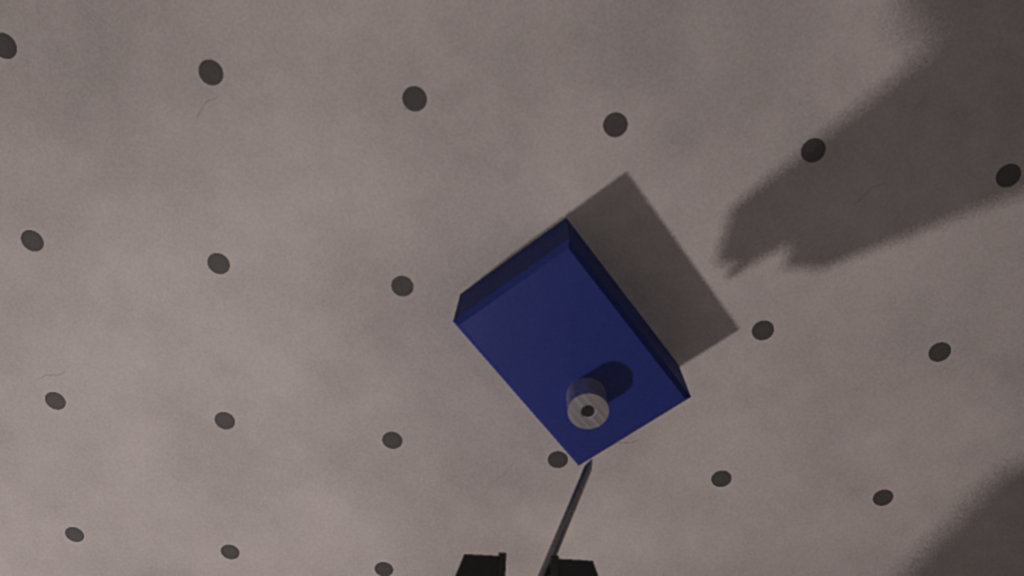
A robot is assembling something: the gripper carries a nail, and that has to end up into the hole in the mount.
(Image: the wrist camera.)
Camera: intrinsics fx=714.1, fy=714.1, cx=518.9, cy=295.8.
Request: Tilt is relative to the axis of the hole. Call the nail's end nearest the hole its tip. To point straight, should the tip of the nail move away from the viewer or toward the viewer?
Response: away
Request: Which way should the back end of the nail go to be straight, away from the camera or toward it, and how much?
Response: Toward the camera, 8 degrees.
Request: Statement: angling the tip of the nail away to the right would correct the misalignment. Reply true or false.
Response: false
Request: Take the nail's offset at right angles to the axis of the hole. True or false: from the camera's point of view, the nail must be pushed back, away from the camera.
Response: False
